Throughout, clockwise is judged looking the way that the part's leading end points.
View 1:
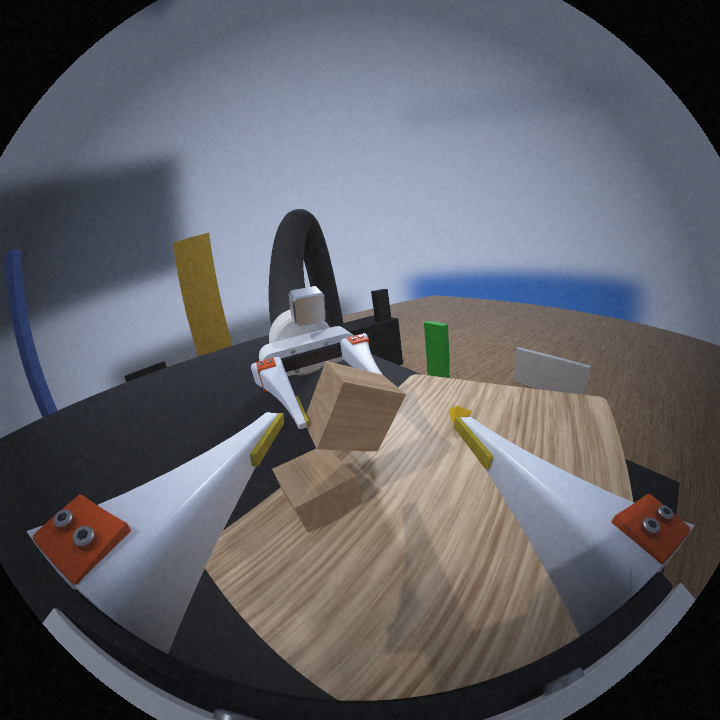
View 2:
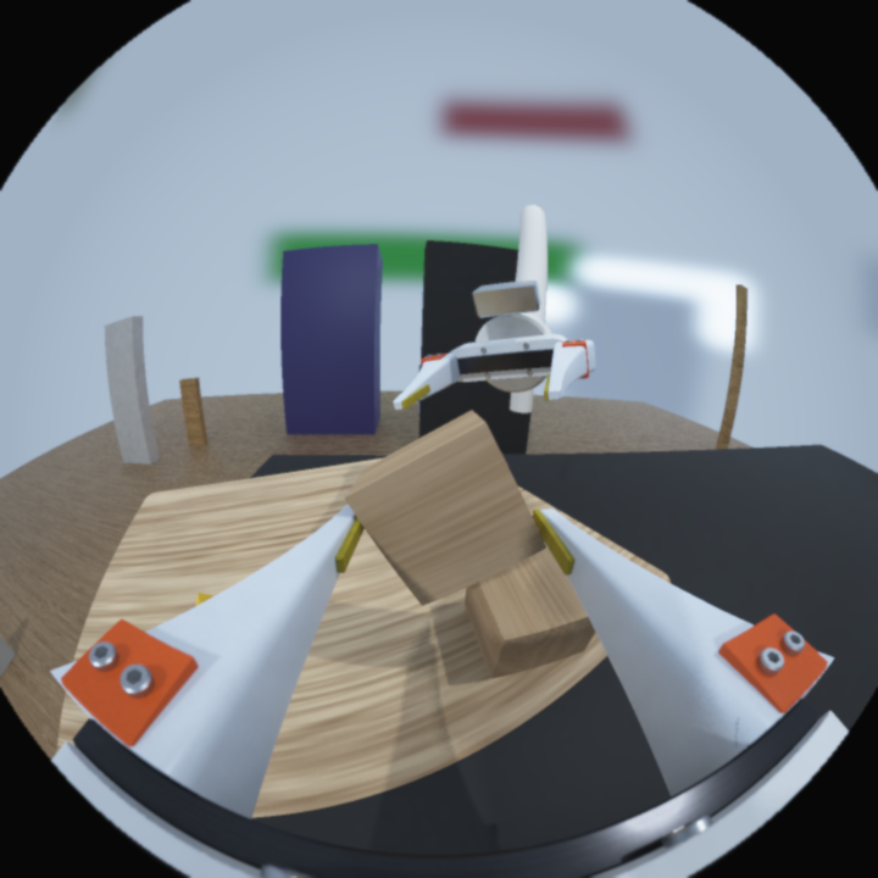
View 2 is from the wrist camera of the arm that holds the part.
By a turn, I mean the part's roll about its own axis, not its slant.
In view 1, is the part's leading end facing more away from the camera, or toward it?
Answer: Toward

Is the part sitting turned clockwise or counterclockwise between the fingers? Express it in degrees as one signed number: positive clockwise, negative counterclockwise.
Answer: -31
